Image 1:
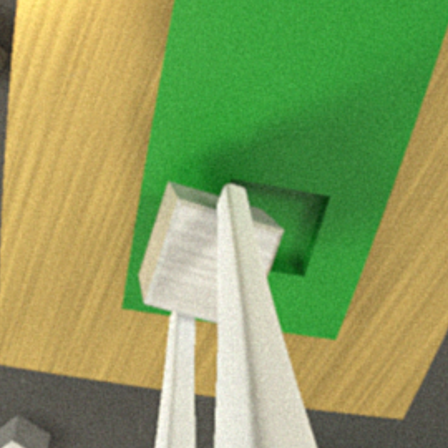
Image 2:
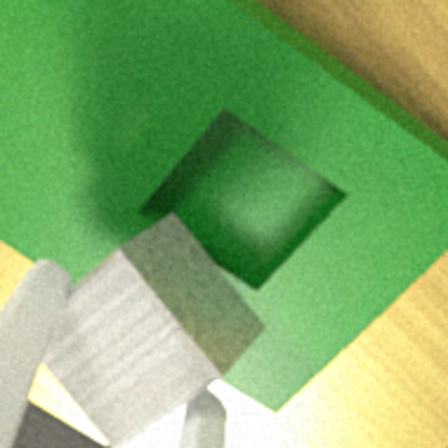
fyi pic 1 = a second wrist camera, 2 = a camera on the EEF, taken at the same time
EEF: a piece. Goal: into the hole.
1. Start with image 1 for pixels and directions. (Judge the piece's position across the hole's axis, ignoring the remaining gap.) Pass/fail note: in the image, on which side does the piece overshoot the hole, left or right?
Left
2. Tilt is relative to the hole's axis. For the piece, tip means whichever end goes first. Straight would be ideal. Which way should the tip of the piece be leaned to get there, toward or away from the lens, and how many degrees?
Toward the lens, 19°
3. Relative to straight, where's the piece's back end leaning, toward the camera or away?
It's leaning toward the camera.
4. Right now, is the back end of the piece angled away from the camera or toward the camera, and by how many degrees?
Toward the camera, 19 degrees
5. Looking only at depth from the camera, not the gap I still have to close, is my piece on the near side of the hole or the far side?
It's on the near side.
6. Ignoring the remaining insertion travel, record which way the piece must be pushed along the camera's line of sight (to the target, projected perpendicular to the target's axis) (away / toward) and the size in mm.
Away, 4.1 mm
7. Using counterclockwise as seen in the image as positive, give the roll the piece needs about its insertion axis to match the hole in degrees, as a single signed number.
9
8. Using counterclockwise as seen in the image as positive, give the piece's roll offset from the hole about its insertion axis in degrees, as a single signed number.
-9
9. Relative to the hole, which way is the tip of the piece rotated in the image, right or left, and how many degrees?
Left, 9 degrees
